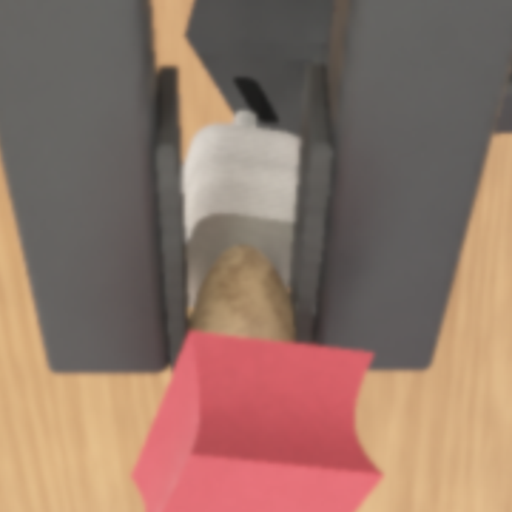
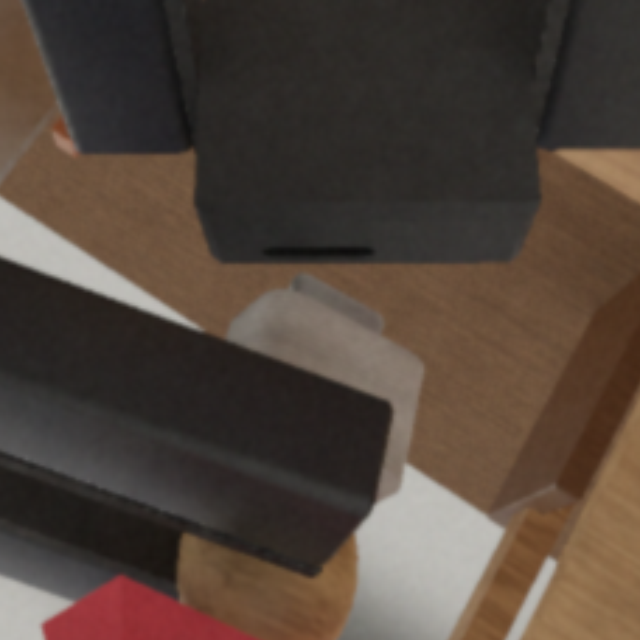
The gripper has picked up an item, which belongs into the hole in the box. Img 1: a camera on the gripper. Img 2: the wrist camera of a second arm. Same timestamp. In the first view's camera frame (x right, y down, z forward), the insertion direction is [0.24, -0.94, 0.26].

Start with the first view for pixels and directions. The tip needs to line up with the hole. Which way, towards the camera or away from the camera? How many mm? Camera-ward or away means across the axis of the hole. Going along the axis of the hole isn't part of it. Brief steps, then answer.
The first view: tip at [235, 140], hole at [256, 101]
The second view: tip at [338, 298], hole at [318, 251]
Let g be the gap along the axis, d the offset away from the first view's camera, and s the offset to the right in the first view
s ≈ -1.2 mm
In the first view it looks 4.6 mm out along the axis: 0.9 g + 0.43 d = 4.6
In the second view it looks 2.0 mm across the axis (right is positive): 0.93 d + 0.37 s = 2.0
Solving: g = 3.9 mm, d = 2.6 mm
Answer: Towards, 2.6 mm

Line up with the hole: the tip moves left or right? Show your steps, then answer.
Tip at [235, 140], hole at [256, 101]
Gap along the axis ≈ 3.9 mm
Pushed straight in, it lands at [243, 108]
Its miss has a component of 11.0 px left
Scale that way ≈ 9.16 px/mm
Offset = 11.0 / 9.16 = 1.2 mm
Answer: Right

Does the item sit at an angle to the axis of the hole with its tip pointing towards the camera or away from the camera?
Away

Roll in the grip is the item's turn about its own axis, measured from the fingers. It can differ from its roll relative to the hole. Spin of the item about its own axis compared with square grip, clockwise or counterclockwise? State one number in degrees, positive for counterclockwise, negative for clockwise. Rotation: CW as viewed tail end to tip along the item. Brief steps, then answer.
Across its tip, its midline runs from [226, 138] to [244, 141]
Square in the fingers, that would run from [226, 140] to [245, 140]
So it's rolled about 14° clockwise
Answer: -14

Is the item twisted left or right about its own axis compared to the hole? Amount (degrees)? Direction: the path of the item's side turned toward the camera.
Right, 30 degrees

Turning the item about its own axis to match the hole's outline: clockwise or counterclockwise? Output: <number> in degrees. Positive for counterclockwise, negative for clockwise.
30

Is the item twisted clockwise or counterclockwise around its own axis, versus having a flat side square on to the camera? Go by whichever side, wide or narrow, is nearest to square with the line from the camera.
Clockwise

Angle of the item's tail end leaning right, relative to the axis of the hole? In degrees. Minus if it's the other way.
12

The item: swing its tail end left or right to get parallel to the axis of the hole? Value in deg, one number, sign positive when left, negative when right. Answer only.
12
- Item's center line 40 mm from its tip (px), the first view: [242, 469]
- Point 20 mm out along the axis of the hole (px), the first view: [213, 272]
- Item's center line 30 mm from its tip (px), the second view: [257, 612]
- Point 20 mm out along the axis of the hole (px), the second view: [318, 471]
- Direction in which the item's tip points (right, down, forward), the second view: [0.24, -0.70, 0.68]
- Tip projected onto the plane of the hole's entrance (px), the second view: [338, 258]

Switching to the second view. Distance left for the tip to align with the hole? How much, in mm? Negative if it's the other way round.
1.9

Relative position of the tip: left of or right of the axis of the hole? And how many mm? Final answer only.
Right, 1.9 mm

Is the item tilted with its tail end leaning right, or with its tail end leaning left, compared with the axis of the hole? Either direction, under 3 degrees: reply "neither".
Left

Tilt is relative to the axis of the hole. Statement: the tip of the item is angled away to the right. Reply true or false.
true
